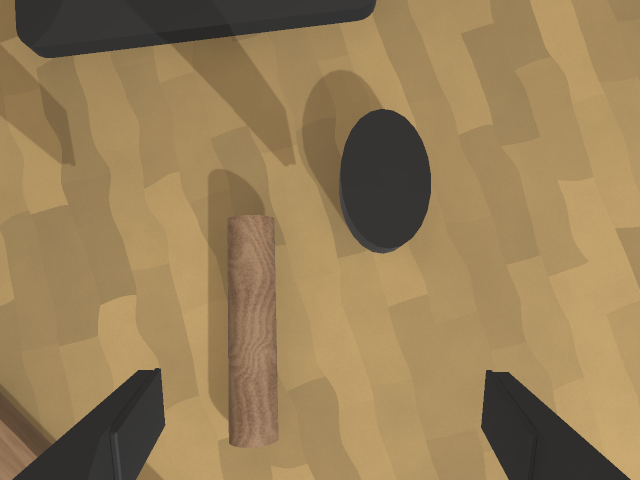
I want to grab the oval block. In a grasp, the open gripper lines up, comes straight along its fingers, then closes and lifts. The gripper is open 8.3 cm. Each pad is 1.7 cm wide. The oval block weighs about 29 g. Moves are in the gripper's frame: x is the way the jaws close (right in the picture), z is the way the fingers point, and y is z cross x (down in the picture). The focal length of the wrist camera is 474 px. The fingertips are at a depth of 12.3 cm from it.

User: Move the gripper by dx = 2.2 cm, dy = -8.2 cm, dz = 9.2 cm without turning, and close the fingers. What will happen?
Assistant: It slips out as the fingers close.

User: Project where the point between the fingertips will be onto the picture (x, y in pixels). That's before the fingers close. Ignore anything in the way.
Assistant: (378, 96)

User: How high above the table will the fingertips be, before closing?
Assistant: 1.7 cm

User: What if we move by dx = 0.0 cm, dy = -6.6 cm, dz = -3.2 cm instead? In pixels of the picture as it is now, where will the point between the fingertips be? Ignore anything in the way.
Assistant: (323, 141)

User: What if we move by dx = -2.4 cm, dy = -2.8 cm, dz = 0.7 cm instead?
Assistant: (230, 288)

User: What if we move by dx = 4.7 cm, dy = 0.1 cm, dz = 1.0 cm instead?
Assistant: (489, 381)
